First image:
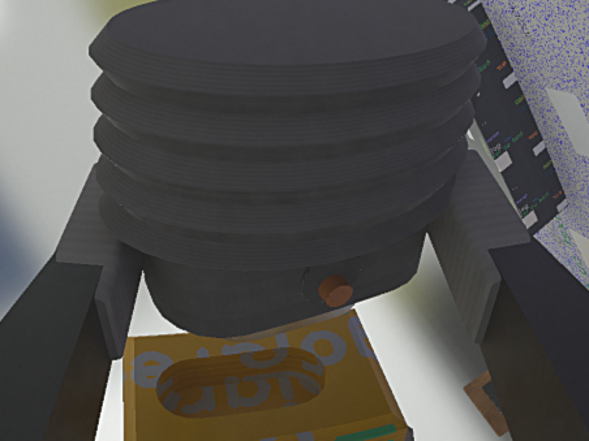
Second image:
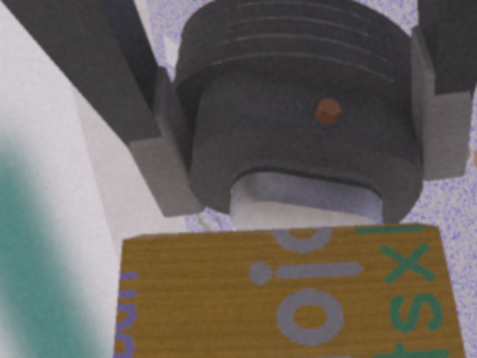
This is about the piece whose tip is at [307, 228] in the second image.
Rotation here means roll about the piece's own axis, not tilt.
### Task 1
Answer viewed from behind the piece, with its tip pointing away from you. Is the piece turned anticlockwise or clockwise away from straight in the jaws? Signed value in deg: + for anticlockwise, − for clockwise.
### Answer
22.6
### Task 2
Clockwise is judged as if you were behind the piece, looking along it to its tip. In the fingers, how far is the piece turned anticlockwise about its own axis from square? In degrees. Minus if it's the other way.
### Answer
22.6
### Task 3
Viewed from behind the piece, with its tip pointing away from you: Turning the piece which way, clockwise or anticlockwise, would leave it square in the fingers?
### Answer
clockwise
